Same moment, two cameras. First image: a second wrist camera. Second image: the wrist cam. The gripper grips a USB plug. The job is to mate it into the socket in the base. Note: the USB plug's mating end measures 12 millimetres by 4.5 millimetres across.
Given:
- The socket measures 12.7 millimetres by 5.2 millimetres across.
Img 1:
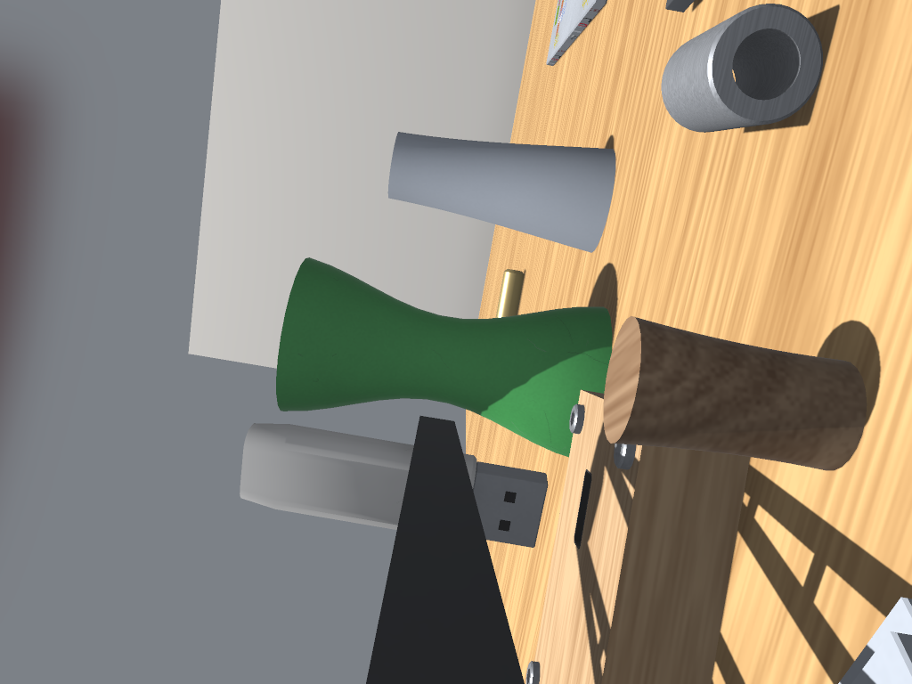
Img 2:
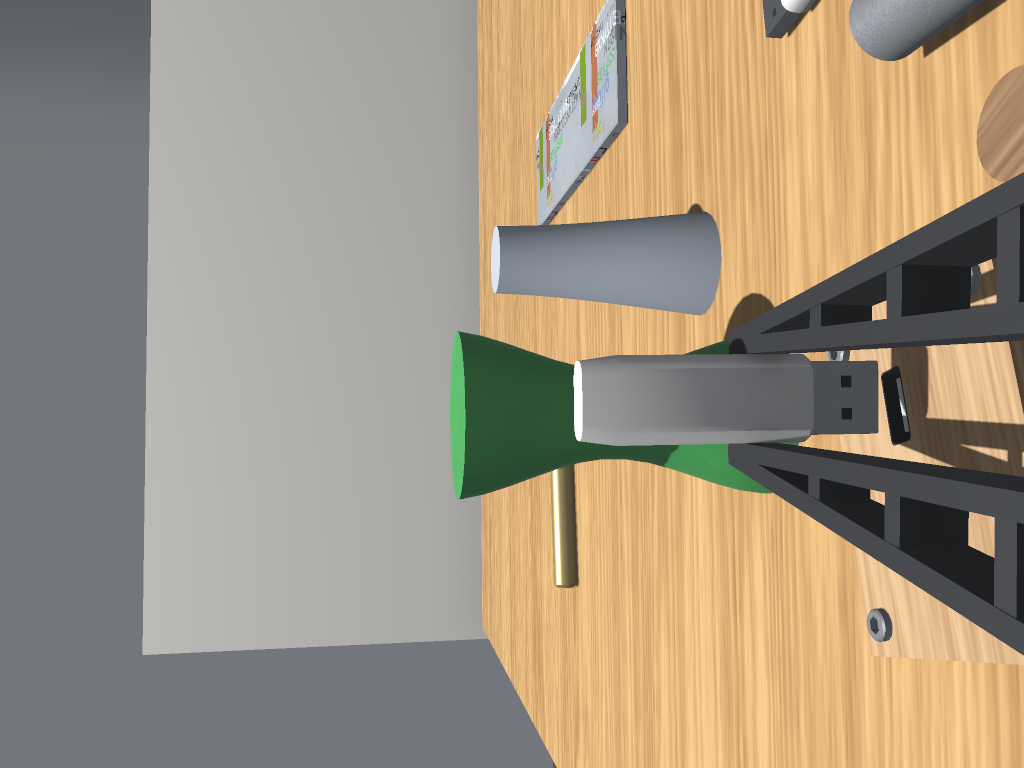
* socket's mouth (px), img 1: (582, 508)
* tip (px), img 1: (540, 510)
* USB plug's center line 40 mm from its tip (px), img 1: (305, 470)
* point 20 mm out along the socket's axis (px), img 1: (471, 490)
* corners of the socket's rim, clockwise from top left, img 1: (586, 470), (591, 476), (579, 548), (574, 540)
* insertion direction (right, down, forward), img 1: [0.99, 0.17, 0.03]
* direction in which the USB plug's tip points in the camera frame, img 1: [0.99, 0.17, -0.01]
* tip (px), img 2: (871, 396)
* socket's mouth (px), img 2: (895, 405)
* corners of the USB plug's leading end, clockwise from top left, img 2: (864, 361), (879, 360), (879, 433), (865, 432)
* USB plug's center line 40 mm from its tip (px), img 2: (637, 400)
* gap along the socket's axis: 8 mm
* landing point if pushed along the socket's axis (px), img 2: (918, 396)
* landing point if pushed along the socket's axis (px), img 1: (590, 518)

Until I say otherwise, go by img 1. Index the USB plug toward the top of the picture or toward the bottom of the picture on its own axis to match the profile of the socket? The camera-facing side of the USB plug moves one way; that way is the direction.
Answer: up

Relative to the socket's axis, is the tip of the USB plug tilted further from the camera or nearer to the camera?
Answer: nearer

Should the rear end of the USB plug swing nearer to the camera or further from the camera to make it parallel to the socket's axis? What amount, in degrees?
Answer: nearer, 2 deg

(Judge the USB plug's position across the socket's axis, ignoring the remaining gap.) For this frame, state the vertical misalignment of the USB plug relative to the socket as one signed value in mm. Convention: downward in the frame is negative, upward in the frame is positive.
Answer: -1 mm

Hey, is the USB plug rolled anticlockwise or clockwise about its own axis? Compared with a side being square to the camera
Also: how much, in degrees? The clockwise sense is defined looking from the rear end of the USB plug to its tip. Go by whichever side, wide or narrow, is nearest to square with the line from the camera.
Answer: clockwise, 28 deg

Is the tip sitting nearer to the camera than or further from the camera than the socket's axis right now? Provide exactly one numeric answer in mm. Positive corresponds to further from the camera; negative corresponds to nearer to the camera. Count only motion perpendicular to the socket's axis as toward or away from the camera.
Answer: -7

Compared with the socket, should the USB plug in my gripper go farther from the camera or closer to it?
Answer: It should go farther from the camera.

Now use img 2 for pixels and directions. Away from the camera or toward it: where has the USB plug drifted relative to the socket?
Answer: Toward it
